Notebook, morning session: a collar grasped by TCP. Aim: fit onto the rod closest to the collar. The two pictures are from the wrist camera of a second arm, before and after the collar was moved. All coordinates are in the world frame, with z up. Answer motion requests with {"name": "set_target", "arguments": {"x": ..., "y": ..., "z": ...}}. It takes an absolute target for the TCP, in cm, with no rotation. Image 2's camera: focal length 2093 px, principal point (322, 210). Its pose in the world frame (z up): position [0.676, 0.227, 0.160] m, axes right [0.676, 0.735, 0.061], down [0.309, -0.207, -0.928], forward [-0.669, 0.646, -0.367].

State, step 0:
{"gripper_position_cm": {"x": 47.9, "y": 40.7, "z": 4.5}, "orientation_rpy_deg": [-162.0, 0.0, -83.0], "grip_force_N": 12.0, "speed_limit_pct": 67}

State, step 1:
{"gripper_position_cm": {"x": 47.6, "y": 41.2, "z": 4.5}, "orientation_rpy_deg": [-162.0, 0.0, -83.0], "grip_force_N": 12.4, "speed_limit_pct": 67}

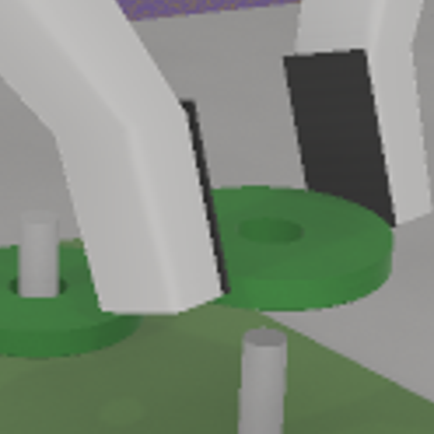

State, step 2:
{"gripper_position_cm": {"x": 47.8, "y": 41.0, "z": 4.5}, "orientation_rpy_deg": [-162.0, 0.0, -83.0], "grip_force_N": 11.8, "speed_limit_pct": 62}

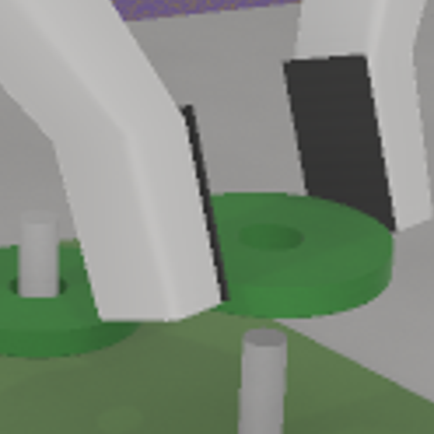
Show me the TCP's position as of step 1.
{"x": 47.6, "y": 41.2, "z": 4.5}
